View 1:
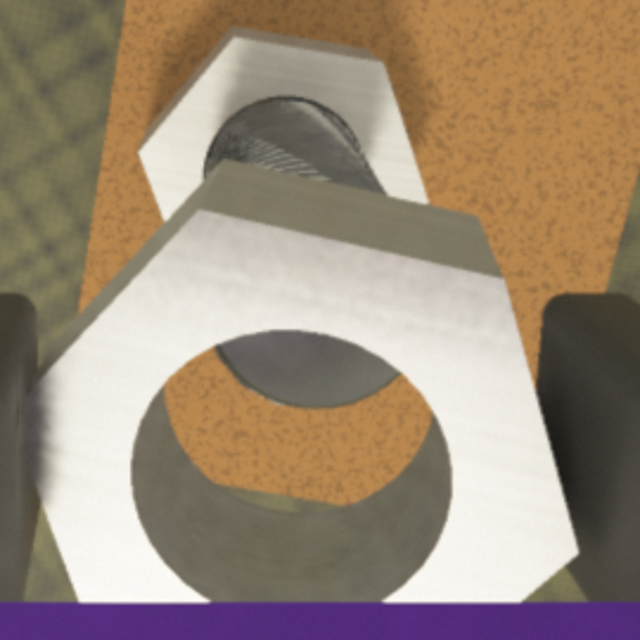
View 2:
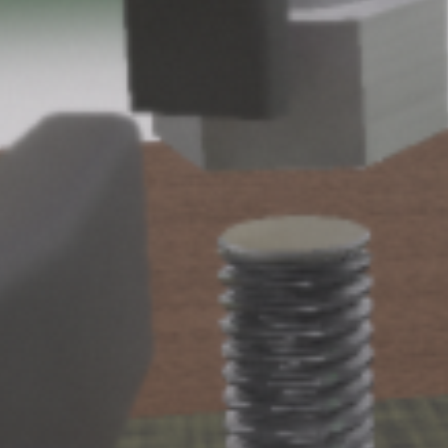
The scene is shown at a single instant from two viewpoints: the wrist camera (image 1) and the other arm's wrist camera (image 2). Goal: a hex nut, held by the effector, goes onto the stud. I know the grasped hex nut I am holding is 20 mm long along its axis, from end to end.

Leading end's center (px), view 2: (301,132)
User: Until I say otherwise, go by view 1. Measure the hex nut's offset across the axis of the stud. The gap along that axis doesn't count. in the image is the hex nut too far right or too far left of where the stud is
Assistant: too far left
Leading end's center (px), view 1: (297,389)
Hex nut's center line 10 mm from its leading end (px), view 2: (297,65)
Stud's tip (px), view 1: (319,305)
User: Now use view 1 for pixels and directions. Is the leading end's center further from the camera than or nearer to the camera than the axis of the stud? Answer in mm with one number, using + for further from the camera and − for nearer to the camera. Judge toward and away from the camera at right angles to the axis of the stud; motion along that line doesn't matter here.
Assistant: +2.3
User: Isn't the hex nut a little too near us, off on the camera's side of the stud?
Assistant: No
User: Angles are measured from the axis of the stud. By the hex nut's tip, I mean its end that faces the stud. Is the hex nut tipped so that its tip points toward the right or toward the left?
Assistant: Its tip points toward the right.
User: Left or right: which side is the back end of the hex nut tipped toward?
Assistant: Left
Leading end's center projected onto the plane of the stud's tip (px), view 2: (304,239)
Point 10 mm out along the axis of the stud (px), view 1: (327,335)
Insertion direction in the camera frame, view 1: [0.05, -0.30, 0.95]
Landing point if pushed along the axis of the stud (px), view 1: (287,335)
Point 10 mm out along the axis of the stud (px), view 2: (292,168)
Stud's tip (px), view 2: (294,232)
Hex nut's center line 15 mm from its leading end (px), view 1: (291,454)
